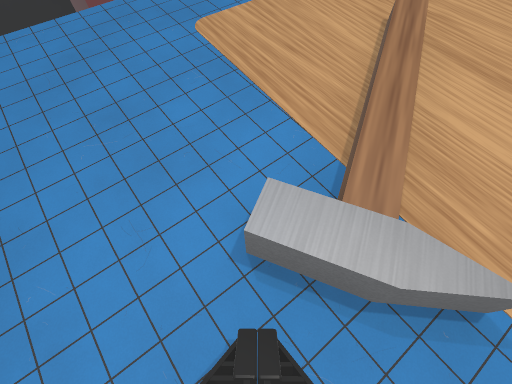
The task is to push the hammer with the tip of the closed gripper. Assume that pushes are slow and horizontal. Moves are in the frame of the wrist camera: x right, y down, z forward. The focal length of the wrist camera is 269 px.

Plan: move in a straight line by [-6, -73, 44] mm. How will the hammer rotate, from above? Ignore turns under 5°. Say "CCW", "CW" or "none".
CW

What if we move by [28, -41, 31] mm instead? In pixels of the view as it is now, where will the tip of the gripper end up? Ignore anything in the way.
[314, 221]

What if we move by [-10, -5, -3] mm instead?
[229, 331]

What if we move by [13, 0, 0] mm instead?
[292, 339]

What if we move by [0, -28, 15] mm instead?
[257, 255]

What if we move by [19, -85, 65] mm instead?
[288, 143]
